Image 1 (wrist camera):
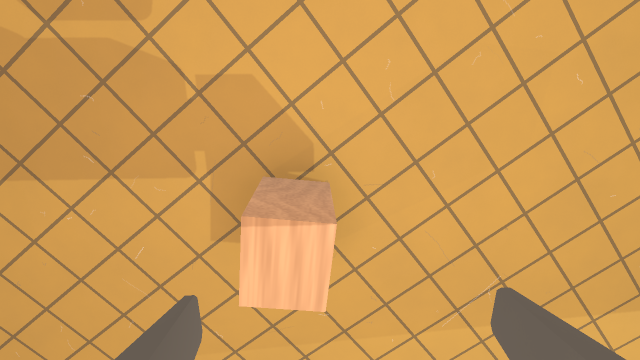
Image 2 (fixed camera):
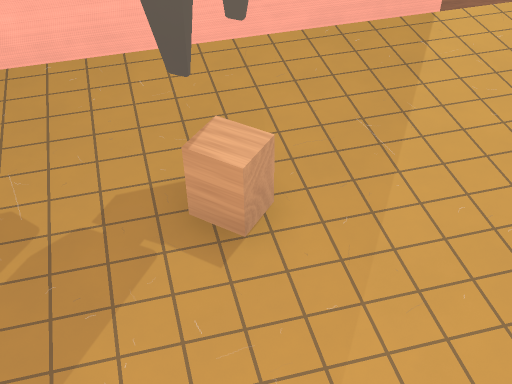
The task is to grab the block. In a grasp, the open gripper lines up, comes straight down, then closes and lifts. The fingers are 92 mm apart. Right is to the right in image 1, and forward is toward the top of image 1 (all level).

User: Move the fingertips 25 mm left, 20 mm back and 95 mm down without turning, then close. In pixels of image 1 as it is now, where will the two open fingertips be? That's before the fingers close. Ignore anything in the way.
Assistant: (217, 232) and (363, 229)

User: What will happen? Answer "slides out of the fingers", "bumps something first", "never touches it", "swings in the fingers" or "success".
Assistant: success

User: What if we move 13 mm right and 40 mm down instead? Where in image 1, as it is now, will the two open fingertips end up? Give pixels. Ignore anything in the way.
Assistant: (262, 248) and (470, 243)

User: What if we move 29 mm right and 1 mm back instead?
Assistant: (294, 314) and (583, 307)

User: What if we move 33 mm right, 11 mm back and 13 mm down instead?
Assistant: (308, 312) and (555, 305)

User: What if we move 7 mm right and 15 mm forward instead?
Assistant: (219, 271) and (525, 264)
